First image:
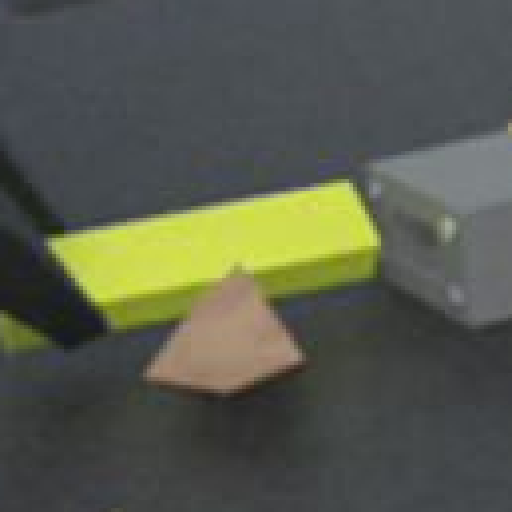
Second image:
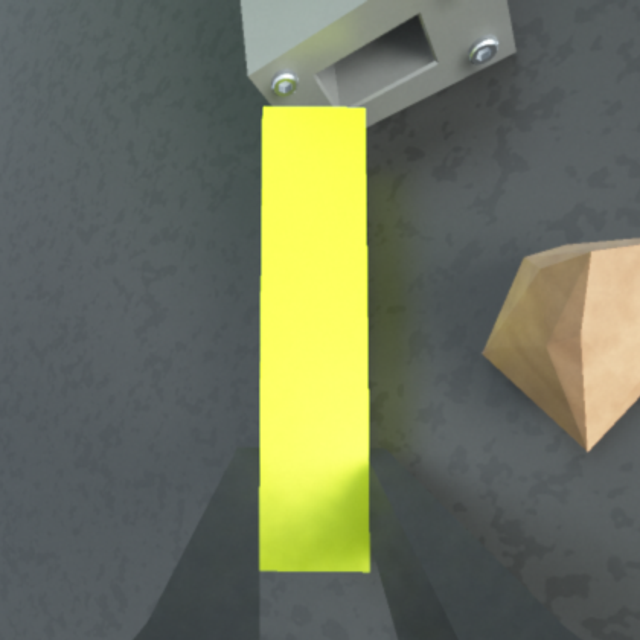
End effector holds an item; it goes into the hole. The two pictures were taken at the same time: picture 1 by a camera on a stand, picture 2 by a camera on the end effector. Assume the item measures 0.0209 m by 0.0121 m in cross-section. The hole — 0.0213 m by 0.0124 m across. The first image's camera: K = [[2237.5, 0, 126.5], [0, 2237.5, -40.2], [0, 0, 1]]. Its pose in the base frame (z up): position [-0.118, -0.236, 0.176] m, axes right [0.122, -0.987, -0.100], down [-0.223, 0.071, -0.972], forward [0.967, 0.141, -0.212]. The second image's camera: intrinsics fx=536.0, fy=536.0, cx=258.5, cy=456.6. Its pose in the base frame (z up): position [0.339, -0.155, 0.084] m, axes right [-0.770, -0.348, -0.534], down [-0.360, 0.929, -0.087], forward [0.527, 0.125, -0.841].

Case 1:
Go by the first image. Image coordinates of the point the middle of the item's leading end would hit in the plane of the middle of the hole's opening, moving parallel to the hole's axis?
(382, 223)
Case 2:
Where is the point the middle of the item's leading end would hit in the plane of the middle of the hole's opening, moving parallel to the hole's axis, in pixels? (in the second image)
(308, 102)
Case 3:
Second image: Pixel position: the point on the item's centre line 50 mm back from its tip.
(311, 352)
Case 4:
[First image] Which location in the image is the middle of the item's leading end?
(360, 228)
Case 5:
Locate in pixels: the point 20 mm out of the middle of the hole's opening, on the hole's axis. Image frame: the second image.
(387, 156)
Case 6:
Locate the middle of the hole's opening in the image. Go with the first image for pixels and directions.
(413, 243)
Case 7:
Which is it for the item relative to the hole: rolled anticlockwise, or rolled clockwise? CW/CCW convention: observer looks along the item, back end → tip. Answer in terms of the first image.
clockwise
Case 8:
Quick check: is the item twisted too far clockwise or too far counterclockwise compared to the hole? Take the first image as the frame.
clockwise
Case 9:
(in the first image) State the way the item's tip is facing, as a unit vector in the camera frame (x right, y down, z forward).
[0.95, -0.16, 0.26]
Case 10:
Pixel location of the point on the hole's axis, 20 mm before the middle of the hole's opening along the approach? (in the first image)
(341, 261)
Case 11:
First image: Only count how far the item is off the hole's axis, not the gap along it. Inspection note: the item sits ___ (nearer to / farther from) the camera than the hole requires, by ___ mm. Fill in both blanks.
Farther from, 13.6 mm
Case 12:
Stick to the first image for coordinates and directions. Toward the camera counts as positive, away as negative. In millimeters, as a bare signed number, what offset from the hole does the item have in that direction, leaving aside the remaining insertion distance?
-13.6
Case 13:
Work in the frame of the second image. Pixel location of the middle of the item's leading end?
(311, 128)
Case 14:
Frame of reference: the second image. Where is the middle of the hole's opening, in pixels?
(375, 69)
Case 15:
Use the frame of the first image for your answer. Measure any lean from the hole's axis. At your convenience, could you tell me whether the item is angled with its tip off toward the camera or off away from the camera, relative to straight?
Toward
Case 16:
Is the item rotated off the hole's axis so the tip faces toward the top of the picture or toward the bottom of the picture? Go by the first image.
down
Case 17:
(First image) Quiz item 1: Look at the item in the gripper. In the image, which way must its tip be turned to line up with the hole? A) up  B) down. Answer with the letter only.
A
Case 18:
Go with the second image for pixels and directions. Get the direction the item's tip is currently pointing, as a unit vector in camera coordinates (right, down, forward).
[0.01, -1.00, 0.10]
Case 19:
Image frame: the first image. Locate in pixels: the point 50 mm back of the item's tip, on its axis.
(171, 266)
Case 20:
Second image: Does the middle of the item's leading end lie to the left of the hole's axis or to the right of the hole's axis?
left
